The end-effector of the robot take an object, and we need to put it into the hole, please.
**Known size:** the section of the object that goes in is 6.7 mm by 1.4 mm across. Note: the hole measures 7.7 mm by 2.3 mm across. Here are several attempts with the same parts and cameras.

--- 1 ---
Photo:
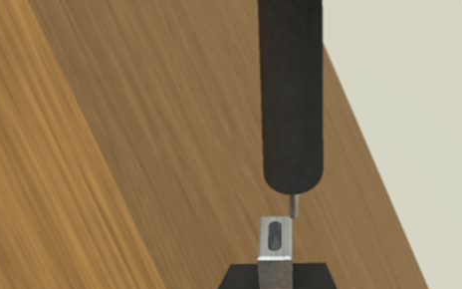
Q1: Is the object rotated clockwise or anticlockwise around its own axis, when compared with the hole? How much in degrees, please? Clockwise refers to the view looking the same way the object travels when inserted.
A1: Clockwise, 2.9 deg
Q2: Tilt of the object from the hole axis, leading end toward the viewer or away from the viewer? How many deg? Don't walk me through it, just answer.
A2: Toward, 2.2 deg
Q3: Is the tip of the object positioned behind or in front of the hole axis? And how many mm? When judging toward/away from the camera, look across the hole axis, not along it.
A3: In front, 1 mm

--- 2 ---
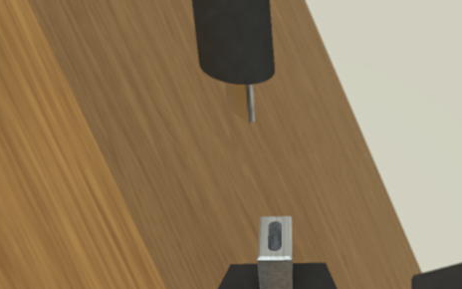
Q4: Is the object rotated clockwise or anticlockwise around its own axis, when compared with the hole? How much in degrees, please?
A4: Anticlockwise, 32.8 deg
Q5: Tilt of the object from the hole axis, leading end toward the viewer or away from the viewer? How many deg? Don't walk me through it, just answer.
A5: Toward, 2.3 deg
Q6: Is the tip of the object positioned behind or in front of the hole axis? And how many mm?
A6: Behind, 3 mm

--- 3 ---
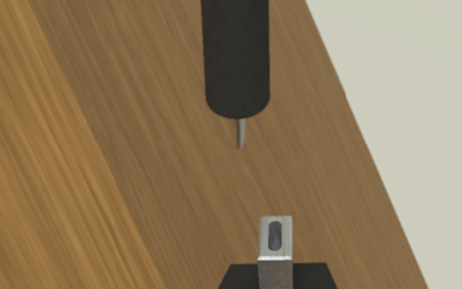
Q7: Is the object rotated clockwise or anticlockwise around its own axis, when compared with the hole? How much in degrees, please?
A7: 0.0 deg
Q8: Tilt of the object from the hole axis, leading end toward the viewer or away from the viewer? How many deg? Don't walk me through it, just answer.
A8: Away, 0.6 deg
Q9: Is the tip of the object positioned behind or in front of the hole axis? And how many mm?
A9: Behind, 4 mm

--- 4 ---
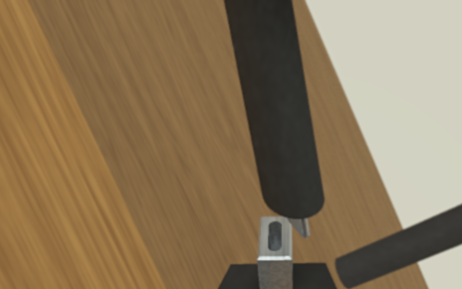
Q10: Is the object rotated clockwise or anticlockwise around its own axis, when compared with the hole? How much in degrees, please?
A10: Anticlockwise, 27.3 deg
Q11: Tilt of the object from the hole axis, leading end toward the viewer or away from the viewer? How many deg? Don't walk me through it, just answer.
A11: Away, 0.1 deg
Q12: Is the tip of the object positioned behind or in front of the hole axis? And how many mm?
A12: 0 mm

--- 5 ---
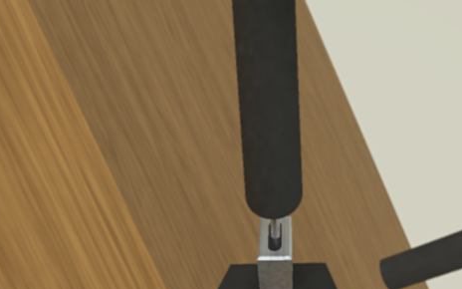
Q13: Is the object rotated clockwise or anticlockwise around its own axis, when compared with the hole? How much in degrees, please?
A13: 0.0 deg
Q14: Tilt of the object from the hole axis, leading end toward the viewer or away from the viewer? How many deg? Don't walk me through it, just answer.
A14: 0.0 deg
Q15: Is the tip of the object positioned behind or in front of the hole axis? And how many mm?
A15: 0 mm

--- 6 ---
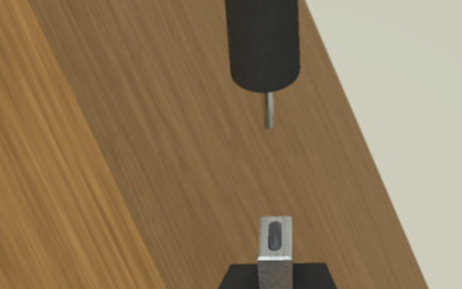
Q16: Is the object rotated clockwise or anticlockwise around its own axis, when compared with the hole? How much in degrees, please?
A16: 0.0 deg
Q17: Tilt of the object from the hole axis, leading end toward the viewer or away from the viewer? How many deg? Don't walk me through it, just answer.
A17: 0.0 deg
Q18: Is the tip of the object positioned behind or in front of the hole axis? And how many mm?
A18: 0 mm

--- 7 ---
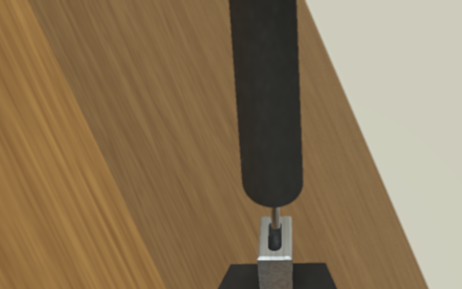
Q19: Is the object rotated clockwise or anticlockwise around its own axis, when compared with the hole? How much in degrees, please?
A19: Anticlockwise, 5.7 deg
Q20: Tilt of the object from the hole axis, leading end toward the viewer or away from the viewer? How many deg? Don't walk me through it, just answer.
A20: 0.0 deg
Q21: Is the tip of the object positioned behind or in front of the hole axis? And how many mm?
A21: In front, 3 mm
